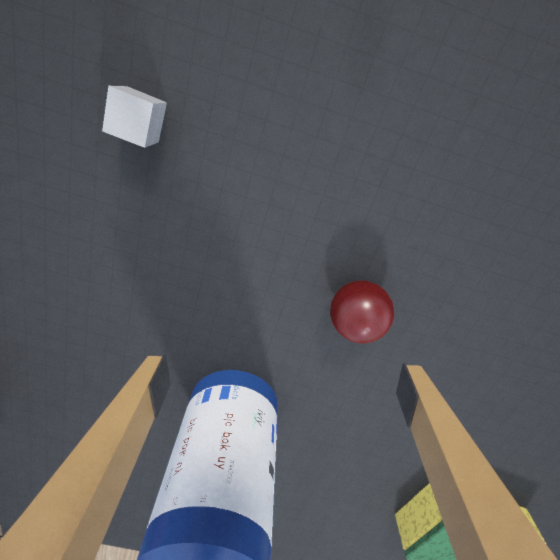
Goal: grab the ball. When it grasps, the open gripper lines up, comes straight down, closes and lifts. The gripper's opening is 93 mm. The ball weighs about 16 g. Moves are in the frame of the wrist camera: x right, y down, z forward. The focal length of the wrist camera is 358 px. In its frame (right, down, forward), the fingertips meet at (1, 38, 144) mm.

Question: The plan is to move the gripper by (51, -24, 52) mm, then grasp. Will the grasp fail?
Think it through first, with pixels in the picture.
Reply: Open fingertips: (289, 302) and (459, 308)
Their height above the table: 30 mm
Way in: clear.
The fingers overlap it by 6 mm from their tips.
They meet a corner or a slope.
That's too steep for friction to hold.
Answer: Yes

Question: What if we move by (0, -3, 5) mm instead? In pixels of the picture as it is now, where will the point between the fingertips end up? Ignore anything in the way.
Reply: (283, 362)

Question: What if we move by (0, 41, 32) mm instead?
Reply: (282, 438)

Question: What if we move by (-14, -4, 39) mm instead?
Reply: (255, 345)

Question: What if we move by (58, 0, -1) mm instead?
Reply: (427, 374)

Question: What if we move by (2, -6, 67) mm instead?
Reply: (285, 333)

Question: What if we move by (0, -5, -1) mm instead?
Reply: (283, 361)

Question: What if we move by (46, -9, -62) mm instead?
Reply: (484, 403)

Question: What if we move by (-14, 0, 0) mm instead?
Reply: (248, 373)
